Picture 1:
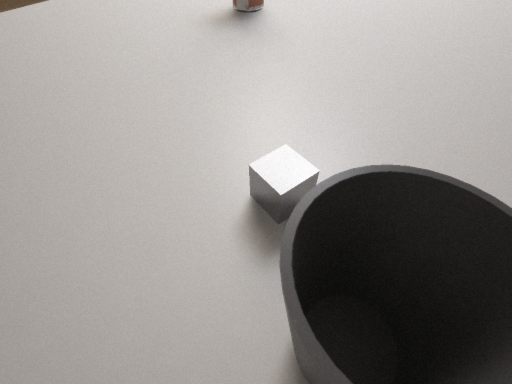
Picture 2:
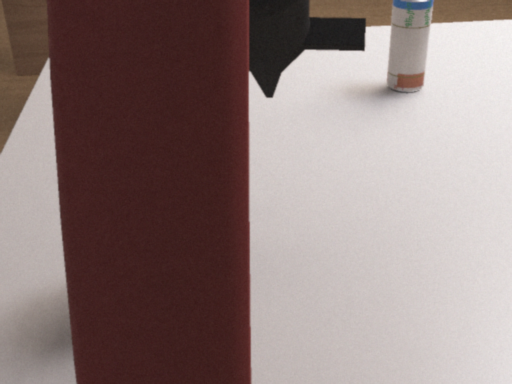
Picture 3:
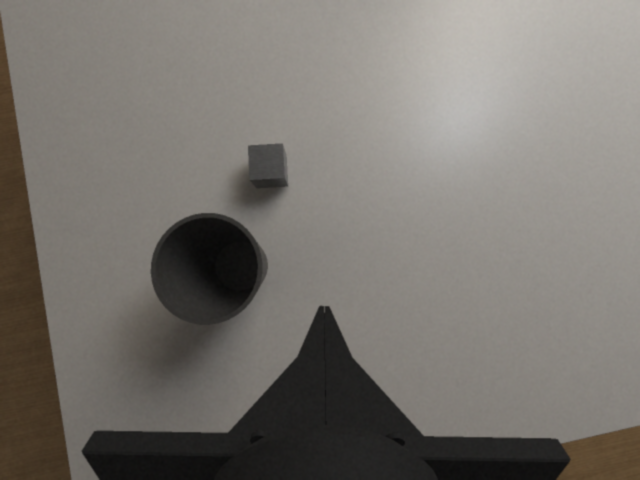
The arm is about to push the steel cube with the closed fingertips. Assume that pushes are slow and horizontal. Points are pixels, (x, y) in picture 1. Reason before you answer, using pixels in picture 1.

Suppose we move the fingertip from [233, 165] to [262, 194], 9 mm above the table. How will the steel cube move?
Center of mass: [282, 184]
Looking along the push, its line passes 13 mm right of the center of mass.
Pushing on the right turns it counterclockwise.
Answer: It slides, and turns counterclockwise by about 25° (seen from above).
